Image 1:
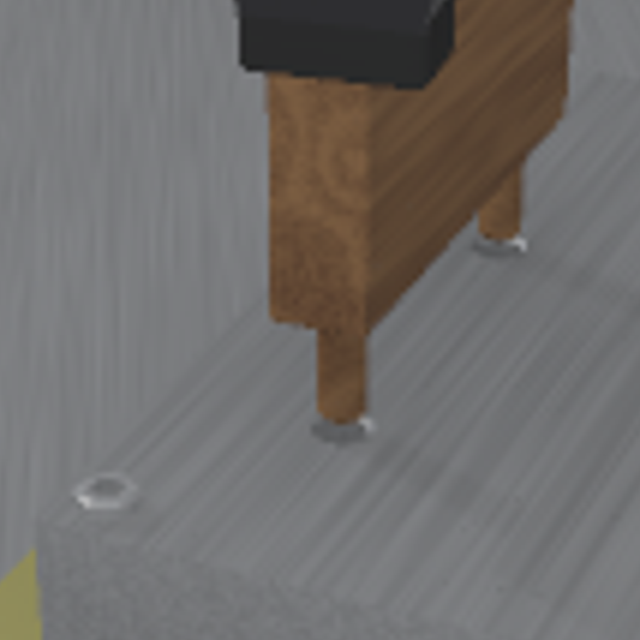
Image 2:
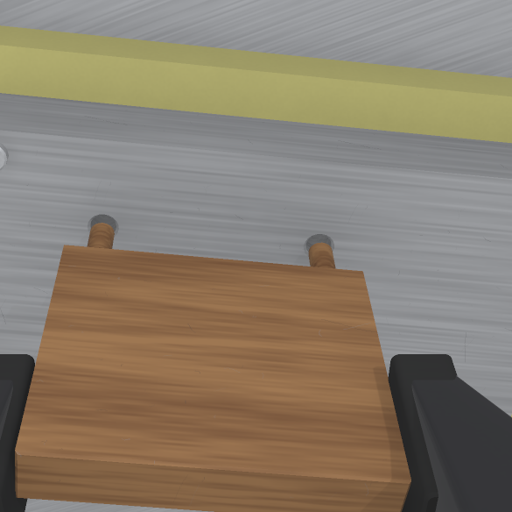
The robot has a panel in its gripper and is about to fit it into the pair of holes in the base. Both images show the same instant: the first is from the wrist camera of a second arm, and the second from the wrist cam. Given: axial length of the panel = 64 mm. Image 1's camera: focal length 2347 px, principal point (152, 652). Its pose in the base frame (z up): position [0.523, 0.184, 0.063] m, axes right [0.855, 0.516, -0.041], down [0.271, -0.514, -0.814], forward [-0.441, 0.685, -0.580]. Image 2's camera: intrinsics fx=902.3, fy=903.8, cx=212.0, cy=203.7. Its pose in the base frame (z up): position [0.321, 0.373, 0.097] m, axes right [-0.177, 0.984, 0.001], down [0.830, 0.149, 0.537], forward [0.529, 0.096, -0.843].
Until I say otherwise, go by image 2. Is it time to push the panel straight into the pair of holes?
Yes. It's lined up and straight, so slide it straight in.
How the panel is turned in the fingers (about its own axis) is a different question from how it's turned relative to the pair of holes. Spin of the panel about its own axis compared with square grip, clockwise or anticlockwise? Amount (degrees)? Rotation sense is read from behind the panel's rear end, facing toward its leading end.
Clockwise, 6°
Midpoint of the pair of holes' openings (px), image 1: (425, 331)
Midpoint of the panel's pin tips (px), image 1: (425, 318)
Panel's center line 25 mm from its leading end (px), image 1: (432, 99)
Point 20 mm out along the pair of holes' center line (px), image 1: (430, 159)
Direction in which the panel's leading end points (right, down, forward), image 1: [0.04, 0.81, 0.58]
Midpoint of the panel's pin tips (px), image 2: (212, 241)
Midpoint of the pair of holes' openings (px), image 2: (211, 237)
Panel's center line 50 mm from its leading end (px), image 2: (212, 419)
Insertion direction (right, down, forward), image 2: [0.00, -0.54, 0.84]
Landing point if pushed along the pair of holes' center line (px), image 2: (212, 236)
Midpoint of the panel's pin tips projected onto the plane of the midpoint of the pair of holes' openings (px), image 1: (425, 331)
